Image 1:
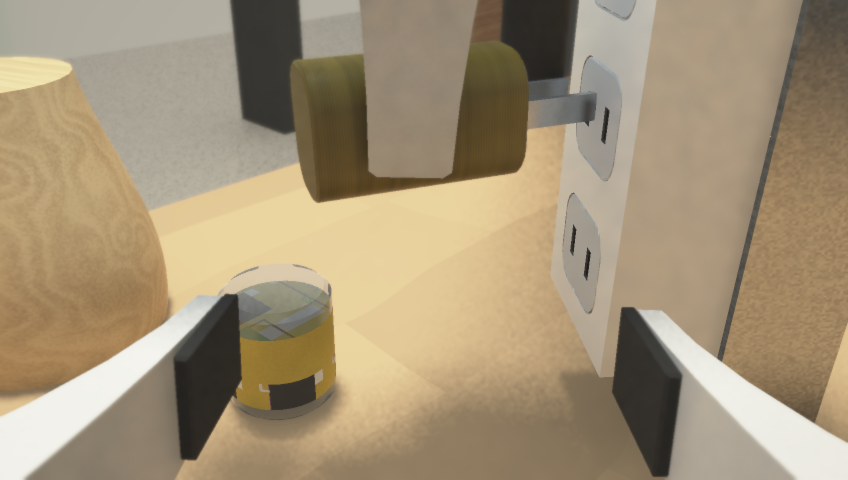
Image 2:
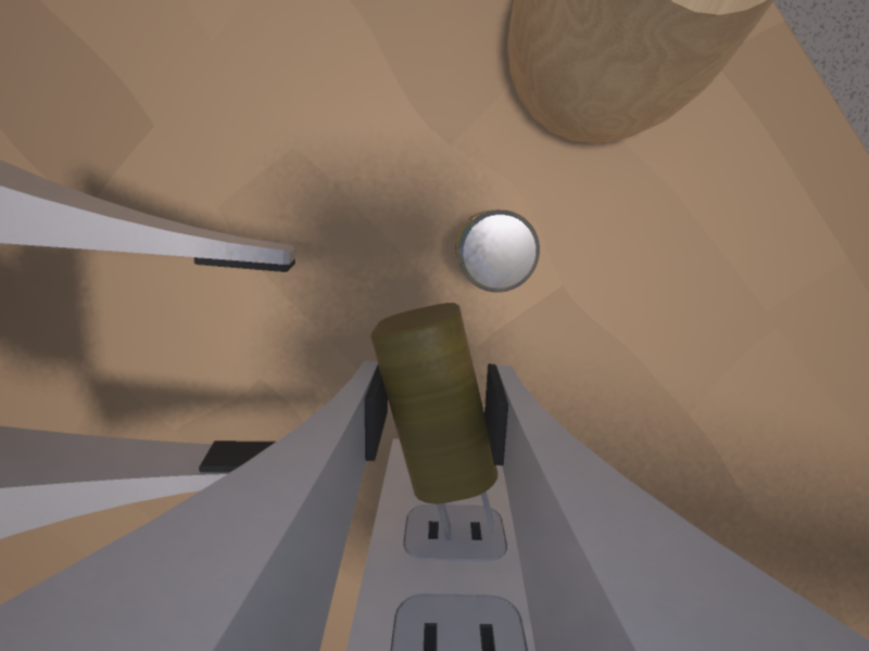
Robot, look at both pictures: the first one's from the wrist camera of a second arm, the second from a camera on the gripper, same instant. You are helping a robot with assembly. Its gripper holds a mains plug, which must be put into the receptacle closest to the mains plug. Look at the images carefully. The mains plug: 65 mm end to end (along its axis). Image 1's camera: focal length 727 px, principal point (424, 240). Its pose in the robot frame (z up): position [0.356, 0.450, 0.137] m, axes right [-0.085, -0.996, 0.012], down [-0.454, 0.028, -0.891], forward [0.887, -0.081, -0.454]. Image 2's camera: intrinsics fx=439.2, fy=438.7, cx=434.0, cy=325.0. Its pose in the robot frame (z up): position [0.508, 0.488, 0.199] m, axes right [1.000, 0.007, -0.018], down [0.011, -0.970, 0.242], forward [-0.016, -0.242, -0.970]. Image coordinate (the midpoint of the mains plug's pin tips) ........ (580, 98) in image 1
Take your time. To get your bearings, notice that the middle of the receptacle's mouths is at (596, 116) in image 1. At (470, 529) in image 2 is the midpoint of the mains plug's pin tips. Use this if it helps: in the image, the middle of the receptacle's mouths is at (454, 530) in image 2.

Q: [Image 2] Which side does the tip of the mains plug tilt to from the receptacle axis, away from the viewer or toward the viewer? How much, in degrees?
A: 1° toward
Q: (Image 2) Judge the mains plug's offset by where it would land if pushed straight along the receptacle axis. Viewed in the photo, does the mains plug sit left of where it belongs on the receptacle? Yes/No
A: No
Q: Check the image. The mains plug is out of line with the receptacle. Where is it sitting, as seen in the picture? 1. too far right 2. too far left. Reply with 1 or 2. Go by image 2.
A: 1
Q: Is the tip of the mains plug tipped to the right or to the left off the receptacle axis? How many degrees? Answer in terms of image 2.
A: 14° right
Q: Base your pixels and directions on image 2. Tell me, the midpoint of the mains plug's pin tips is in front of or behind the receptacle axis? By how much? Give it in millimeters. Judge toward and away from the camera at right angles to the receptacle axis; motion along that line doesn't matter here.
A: 2.9 mm in front
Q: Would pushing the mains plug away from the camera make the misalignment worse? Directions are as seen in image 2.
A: No
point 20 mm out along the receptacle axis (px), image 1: (510, 118)
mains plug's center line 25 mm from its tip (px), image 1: (480, 110)
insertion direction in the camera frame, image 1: [1.00, -0.03, 0.08]
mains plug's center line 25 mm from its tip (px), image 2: (450, 453)
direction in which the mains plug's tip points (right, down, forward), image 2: [0.23, 0.95, 0.20]
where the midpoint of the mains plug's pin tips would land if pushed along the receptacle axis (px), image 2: (470, 538)
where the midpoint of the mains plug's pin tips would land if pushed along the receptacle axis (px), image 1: (592, 98)
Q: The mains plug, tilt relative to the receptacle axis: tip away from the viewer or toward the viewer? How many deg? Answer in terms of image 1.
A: 13° away
